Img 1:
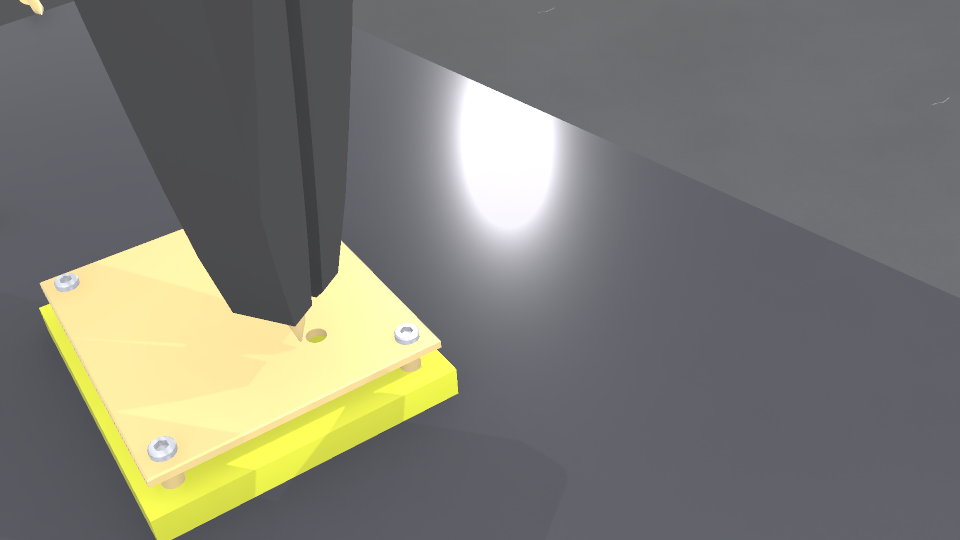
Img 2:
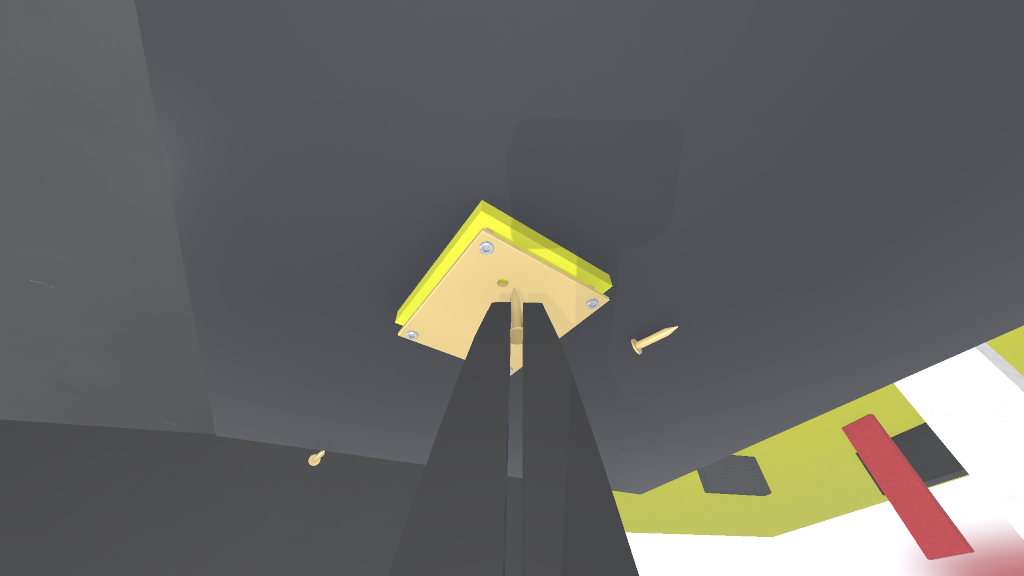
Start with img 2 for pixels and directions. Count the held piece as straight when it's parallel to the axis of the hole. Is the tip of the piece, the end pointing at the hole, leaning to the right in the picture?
No
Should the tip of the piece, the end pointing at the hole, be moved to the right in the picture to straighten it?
Yes
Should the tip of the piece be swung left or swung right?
It should be swung right.
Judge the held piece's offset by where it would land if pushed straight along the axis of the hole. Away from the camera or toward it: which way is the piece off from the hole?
away
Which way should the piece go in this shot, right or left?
It should go left.
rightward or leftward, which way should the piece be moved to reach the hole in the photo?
leftward
